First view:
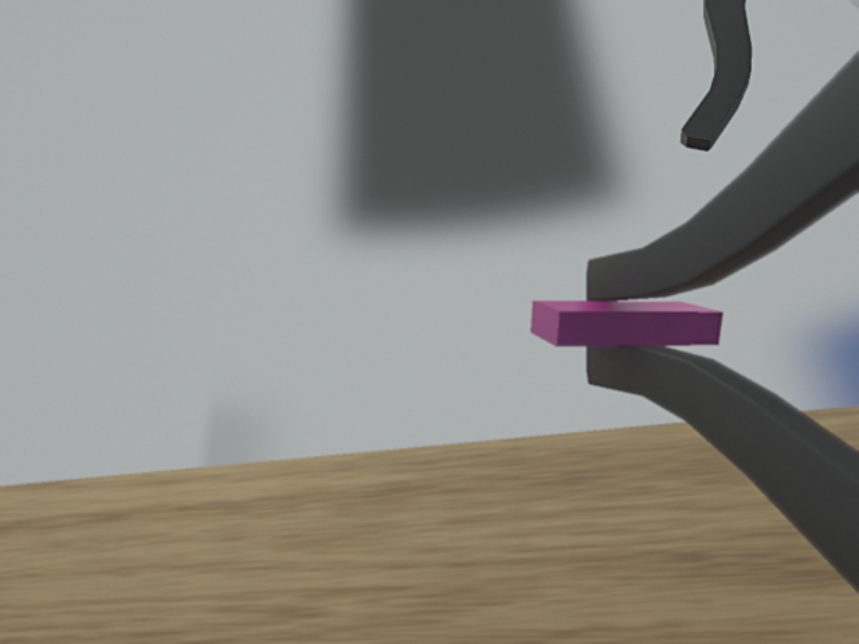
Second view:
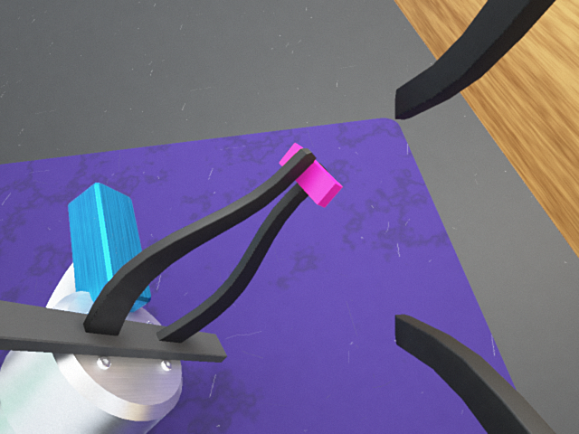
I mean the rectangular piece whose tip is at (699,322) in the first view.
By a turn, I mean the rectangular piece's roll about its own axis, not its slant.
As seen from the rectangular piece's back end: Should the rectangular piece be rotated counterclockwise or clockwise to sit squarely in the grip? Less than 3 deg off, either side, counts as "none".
counterclockwise

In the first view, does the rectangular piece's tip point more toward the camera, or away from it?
away

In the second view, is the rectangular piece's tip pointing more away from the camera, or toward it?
toward
